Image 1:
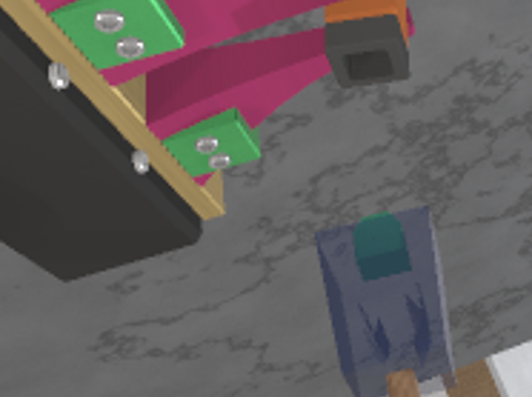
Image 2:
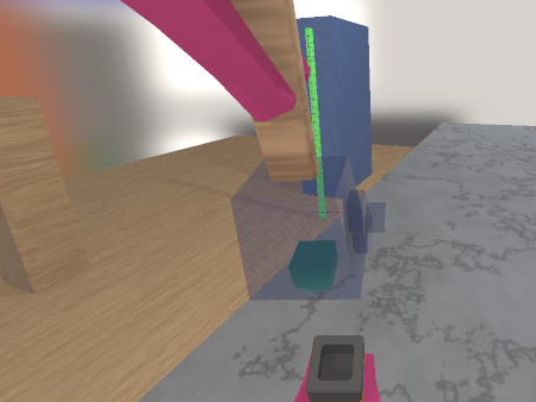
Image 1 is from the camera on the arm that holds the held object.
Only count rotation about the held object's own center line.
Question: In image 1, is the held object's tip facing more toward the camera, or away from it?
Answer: away

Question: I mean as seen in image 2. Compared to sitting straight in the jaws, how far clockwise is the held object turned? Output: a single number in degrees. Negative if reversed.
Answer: -1
